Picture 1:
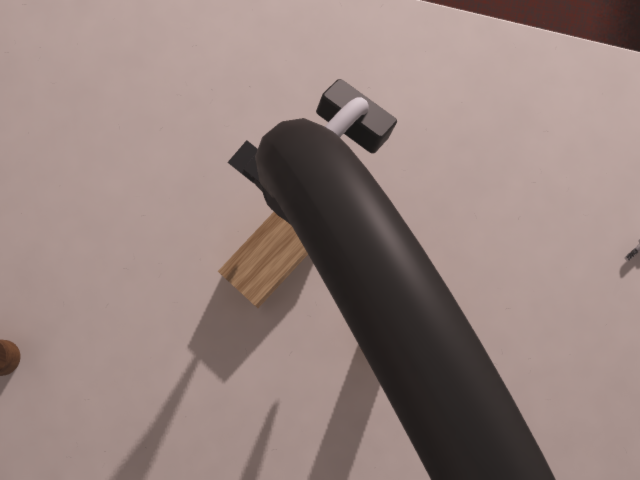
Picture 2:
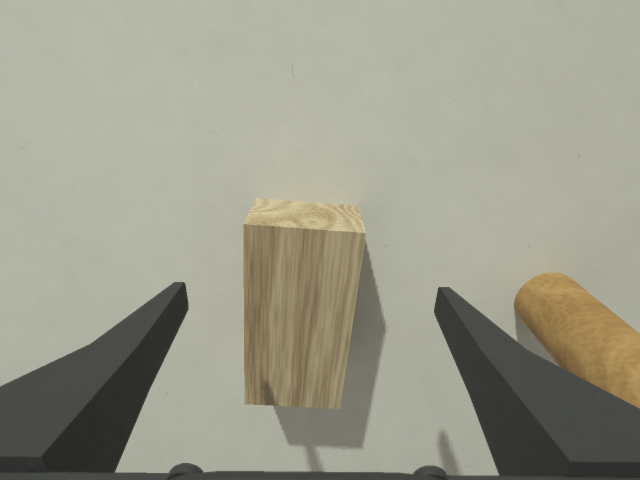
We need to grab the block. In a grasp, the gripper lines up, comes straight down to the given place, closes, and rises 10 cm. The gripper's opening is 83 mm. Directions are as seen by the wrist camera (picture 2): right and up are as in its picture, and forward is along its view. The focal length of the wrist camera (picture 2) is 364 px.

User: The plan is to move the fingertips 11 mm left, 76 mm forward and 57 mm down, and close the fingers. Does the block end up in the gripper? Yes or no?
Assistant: Yes

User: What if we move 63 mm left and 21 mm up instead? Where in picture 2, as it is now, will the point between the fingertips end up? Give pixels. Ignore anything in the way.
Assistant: (121, 232)

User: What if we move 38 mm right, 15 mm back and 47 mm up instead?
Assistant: (439, 143)

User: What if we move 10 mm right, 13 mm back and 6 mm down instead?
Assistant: (344, 325)

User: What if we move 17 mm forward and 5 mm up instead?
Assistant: (313, 277)
